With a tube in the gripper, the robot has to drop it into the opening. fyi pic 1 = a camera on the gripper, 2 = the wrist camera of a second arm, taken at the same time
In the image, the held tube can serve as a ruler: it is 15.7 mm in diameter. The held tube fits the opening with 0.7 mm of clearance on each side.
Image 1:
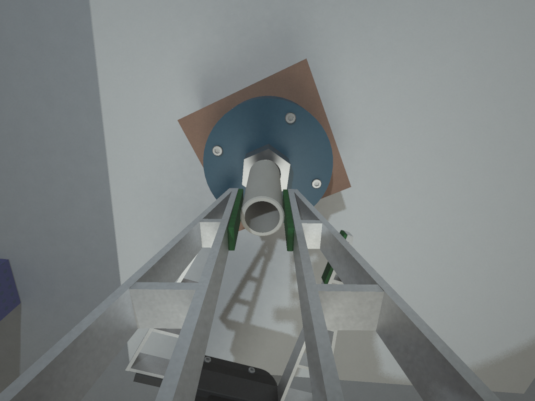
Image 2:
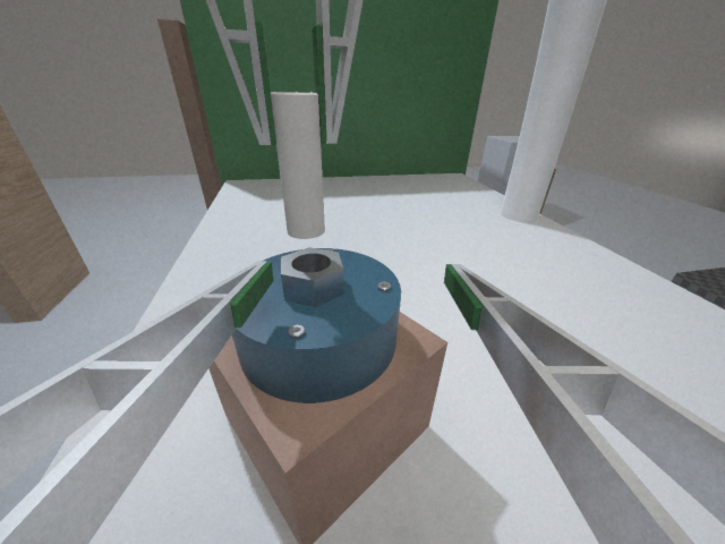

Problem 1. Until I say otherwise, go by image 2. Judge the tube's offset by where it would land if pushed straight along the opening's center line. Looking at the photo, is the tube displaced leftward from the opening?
Yes
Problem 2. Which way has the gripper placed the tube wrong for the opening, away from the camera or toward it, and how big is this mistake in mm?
Away from the camera, 4 mm.
